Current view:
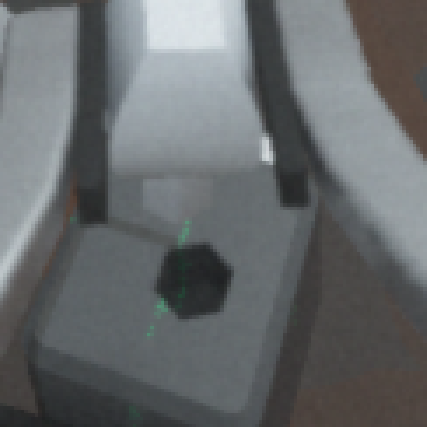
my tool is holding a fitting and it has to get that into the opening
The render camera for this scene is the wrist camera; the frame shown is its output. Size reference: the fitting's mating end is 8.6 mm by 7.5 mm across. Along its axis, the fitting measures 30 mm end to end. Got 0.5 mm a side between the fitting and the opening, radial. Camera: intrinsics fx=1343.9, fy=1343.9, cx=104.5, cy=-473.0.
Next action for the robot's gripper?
Swing the fitting's back end 5° to the left, pivoting on its leading end. Turn it 23° clockwise, as seen from its back end. Shift the fitting 1 mm to the right and 2 mm away from the viewer. Then slide it straight in.
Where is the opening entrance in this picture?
[193, 279]
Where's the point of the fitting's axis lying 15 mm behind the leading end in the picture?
[179, 106]
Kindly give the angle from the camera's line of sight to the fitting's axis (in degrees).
31
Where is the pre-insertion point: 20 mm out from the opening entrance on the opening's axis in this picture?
[183, 181]
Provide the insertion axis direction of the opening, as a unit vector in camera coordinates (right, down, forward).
[0.09, 0.85, 0.53]
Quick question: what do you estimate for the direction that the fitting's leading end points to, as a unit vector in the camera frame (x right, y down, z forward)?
[0.00, 0.84, 0.54]
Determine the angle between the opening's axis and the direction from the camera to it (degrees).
29
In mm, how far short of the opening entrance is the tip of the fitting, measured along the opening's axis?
22 mm
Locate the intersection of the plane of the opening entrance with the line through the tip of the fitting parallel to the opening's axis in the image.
[187, 298]
